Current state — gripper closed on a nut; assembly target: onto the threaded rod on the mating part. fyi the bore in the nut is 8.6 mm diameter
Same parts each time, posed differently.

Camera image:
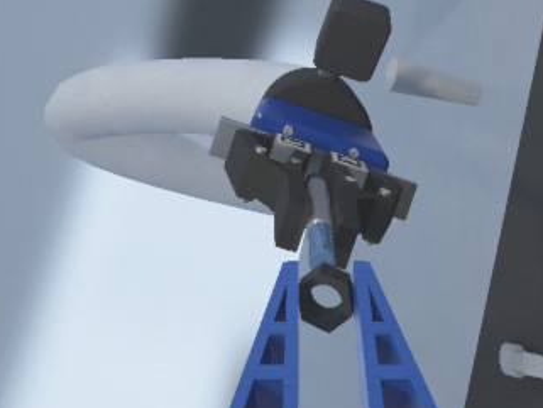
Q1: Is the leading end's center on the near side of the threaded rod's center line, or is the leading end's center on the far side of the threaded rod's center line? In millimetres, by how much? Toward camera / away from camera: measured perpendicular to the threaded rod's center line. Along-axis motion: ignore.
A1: Near side, 1 mm
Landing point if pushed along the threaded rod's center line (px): [325, 260]

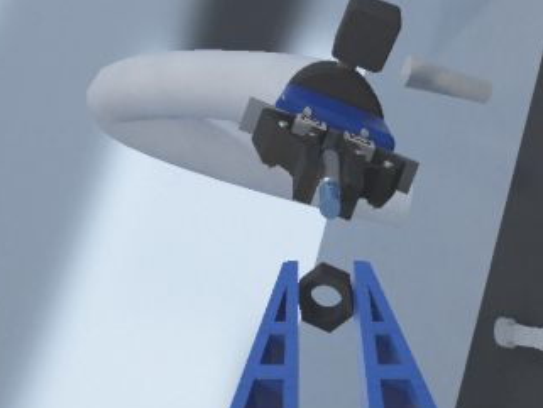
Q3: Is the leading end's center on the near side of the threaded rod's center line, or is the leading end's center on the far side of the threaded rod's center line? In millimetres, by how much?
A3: Far side, 1 mm
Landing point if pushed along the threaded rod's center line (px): [327, 211]

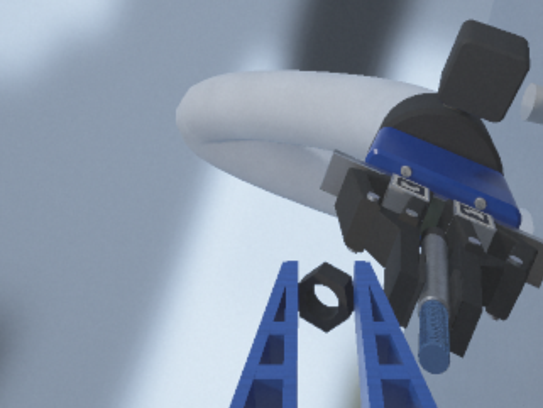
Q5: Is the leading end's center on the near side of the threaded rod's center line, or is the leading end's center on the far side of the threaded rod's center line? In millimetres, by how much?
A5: Near side, 10 mm
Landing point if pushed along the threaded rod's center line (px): [330, 288]

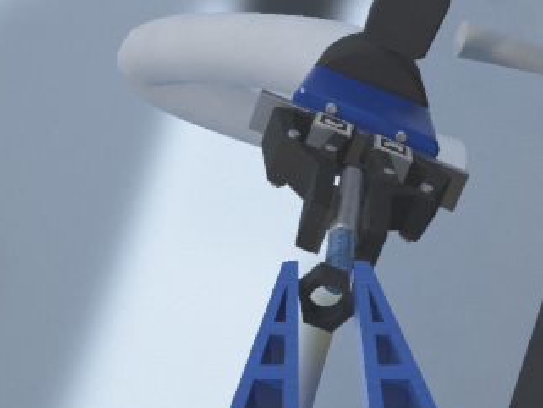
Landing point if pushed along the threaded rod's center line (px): [327, 280]

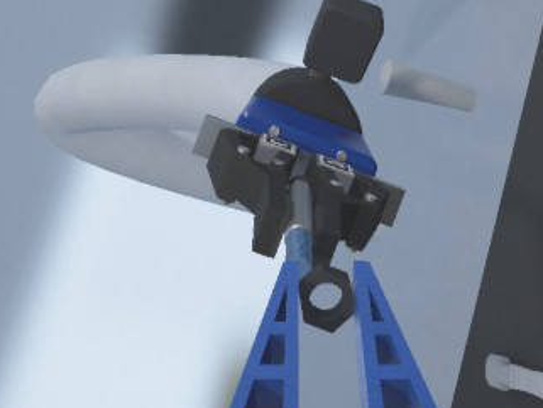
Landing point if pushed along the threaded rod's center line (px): [323, 272]

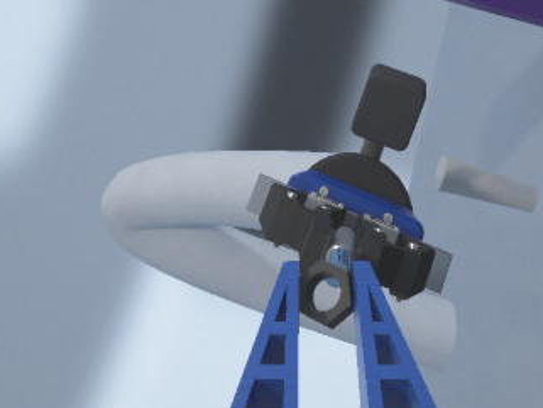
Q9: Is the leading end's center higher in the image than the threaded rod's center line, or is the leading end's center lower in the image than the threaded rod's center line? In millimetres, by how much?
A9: 0 mm
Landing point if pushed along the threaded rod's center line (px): [335, 273]

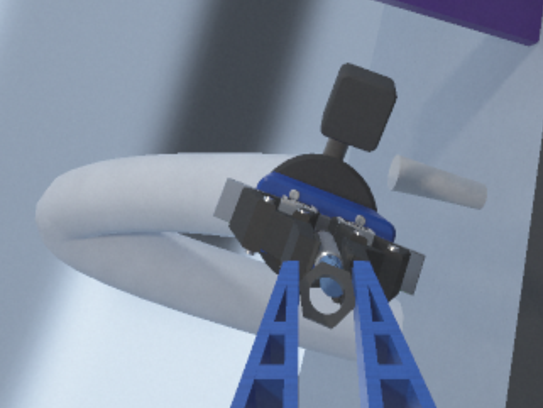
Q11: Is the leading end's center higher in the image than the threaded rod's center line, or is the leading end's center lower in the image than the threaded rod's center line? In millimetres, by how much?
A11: Higher, 1 mm
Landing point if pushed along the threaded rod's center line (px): [322, 279]

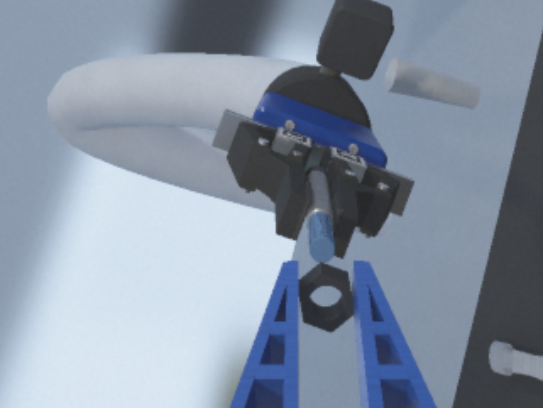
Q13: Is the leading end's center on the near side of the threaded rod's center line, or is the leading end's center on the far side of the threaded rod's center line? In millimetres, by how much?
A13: 0 mm
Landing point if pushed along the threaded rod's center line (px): [322, 250]
